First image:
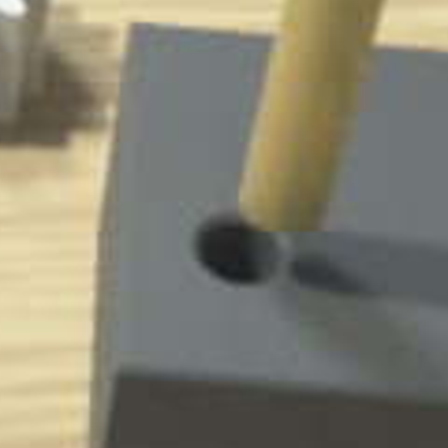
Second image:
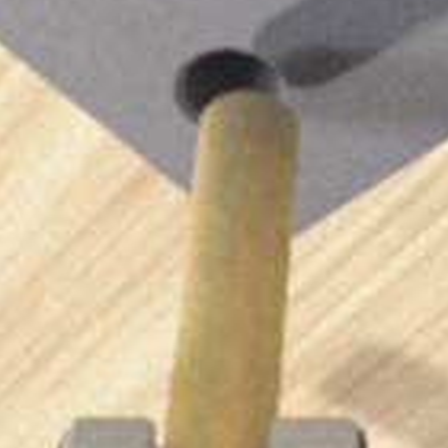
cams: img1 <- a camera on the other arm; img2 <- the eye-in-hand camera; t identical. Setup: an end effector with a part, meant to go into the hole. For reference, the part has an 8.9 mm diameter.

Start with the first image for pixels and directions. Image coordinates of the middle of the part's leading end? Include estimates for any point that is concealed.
(281, 207)
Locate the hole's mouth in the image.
(242, 248)
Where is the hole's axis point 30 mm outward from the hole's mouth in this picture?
(295, 26)
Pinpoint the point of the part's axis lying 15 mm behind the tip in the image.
(309, 98)
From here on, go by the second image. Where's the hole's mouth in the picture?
(230, 92)
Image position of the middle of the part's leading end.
(250, 125)
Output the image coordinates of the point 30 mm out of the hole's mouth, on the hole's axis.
(205, 326)
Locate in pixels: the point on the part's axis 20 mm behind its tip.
(235, 282)
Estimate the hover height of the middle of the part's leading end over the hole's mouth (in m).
0.007
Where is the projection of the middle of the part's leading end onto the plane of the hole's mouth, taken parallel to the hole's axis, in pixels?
(255, 77)
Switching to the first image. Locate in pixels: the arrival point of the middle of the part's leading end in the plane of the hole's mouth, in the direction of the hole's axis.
(270, 252)
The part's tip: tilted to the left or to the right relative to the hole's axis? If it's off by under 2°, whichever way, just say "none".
none
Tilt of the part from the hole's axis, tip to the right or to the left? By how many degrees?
0°
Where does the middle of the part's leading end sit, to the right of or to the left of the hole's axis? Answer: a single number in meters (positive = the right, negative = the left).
0.003
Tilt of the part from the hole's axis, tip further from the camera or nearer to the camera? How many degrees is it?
0°
